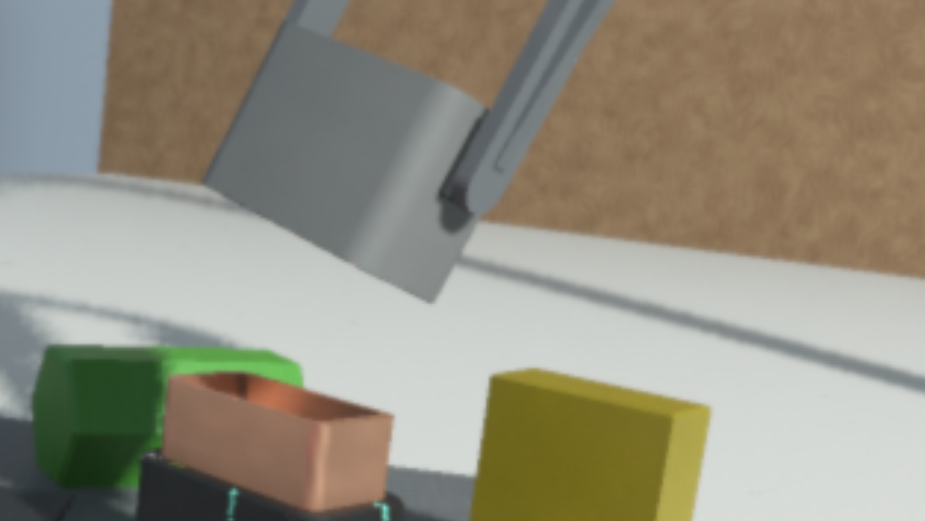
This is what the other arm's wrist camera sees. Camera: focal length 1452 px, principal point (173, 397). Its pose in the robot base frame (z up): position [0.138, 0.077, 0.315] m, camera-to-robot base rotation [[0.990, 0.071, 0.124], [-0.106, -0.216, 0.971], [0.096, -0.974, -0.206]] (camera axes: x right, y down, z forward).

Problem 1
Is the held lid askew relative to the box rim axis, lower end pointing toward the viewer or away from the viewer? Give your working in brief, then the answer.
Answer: If it were straight, the held lid would be seen about 85° from end-on
It's seen about 89° from end-on
Its top leans 89 - 85 = 4° away from the viewer, so its lower end points toward the viewer
=> toward

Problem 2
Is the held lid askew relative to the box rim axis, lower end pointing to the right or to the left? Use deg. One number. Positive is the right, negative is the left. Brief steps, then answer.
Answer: Lower end at (313, 242)
30 mm back along its center line: (394, 89)
If it were straight, that would be at (333, 70)
The difference has a component of 62.4 px to the right
At about 5.77 px/mm, that's 62.4 / 5.77 = 10.8 mm
Its top leans asin(10.8 / 30) = 21° that way, so its lower end points to the left
=> -21

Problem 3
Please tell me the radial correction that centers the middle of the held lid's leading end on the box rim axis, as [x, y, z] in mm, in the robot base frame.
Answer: [-2.6, 3.9, 0.0]

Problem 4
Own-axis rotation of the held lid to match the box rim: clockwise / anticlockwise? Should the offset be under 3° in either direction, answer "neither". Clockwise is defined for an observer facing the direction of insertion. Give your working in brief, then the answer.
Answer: Across its lower end, its midline runs from (234, 199) to (403, 290)
Matched to the box rim, that would run from (233, 199) to (404, 291)
So it's rolled about 1° clockwise
=> neither
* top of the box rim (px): (277, 395)
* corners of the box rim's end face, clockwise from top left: (160, 375), (240, 369), (401, 416), (321, 426)

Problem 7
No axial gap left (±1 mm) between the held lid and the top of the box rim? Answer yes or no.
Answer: no
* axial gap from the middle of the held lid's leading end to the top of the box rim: 29.0 mm
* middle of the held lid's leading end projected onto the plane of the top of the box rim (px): (295, 401)
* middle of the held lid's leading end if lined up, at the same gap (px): (295, 239)
